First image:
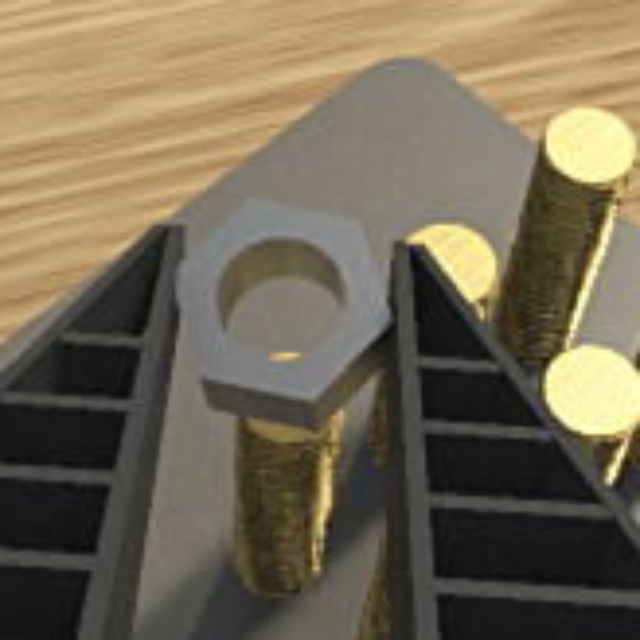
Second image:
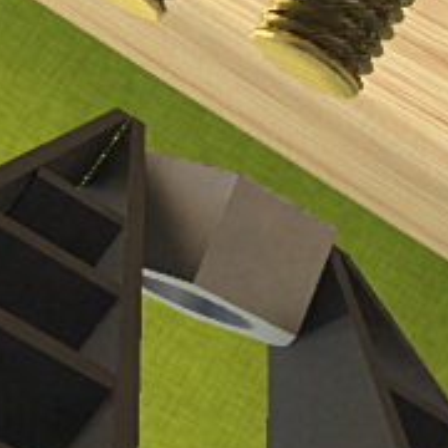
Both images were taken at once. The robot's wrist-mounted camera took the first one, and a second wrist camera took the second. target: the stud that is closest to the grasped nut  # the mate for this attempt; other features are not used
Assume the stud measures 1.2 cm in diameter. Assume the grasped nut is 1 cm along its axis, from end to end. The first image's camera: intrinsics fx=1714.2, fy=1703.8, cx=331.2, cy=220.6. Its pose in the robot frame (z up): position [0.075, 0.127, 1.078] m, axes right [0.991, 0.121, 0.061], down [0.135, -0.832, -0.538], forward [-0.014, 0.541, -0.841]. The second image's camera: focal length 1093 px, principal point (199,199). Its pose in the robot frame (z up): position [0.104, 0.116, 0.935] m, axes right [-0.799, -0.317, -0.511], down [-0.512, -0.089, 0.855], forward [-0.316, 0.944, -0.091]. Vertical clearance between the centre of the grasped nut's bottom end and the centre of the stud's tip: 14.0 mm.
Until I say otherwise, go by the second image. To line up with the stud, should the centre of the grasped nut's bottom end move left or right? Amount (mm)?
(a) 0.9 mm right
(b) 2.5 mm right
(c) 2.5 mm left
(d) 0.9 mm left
d
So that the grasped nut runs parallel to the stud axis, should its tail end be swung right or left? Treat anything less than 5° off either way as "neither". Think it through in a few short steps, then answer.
Leading end at (233,201)
10 mm back along its center line: (191,299)
If it were straight, that would be at (178,293)
The difference has a component of 14.6 px right
At about 10.95 px/mm, that's 14.6 / 10.95 = 1.3 mm
Its tail end leans asin(1.3 / 10) = 7° that way, so its leading end points left
Answer: left
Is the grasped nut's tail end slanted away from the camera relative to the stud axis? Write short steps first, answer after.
If it were straight, the grasped nut would be seen about 84° from end-on
It's seen about 77° from end-on
Its tail end leans 84 - 77 = 7° towards the camera, so its leading end points away from the camera
Answer: no
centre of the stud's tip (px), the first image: (290,397)
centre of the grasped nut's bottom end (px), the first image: (287,333)
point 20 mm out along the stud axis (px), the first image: (299,307)
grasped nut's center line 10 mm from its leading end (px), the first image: (280,297)
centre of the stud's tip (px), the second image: (302,67)
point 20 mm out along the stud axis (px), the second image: (192,251)
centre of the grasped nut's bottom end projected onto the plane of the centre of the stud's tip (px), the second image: (309,73)
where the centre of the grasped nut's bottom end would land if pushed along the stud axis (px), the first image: (282,395)
